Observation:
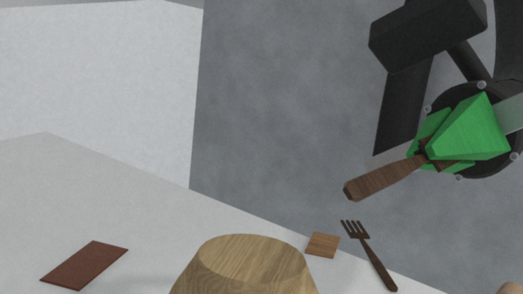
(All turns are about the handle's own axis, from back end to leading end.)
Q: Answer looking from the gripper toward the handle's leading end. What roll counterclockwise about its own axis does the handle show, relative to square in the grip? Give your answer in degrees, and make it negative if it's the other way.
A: -10
